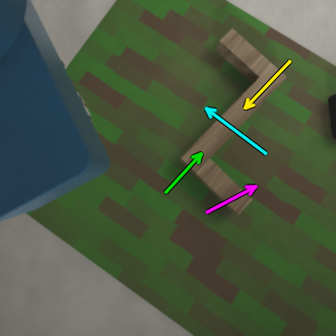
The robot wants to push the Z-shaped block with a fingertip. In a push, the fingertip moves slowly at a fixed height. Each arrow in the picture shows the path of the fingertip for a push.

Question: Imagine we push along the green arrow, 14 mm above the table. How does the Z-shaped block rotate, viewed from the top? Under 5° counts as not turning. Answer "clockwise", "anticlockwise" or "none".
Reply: none
